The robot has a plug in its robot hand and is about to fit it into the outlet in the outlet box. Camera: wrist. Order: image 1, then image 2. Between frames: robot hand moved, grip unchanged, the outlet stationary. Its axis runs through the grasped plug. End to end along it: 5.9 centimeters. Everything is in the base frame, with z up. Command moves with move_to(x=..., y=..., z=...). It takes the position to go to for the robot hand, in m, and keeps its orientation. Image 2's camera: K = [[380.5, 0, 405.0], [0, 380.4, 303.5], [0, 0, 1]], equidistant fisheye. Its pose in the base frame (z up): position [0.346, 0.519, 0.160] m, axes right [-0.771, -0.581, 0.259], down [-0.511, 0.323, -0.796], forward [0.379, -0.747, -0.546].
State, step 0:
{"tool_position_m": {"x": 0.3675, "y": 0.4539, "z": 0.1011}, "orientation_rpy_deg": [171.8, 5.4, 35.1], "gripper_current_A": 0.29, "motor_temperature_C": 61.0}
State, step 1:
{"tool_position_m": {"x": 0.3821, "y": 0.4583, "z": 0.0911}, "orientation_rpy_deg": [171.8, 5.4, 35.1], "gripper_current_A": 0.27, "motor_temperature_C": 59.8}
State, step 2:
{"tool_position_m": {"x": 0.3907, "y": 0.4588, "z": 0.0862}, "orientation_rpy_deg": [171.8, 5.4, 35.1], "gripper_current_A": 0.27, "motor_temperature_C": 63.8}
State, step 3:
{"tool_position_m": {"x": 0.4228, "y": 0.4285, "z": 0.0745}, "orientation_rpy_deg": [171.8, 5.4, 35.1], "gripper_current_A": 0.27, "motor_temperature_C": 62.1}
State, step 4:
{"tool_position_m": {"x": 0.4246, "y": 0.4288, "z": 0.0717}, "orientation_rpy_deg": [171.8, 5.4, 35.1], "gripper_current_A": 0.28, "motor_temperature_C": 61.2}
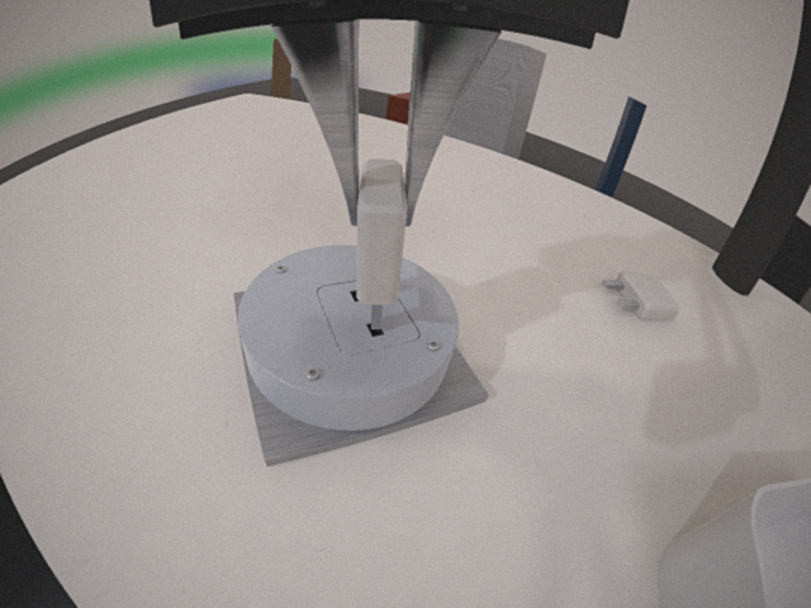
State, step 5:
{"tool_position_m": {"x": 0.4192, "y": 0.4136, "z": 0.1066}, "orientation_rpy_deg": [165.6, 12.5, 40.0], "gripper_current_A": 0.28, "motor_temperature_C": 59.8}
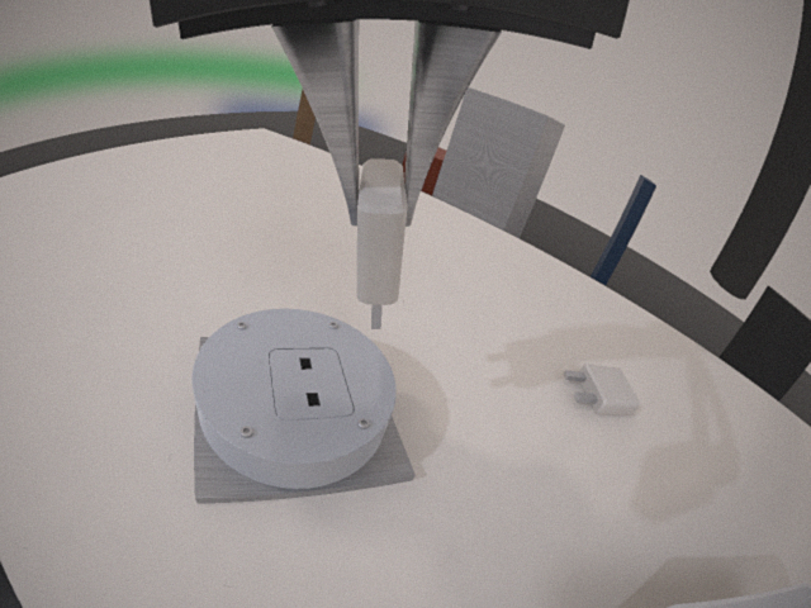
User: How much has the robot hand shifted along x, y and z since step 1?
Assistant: {"x": 0.0371, "y": -0.0447, "z": 0.0155}
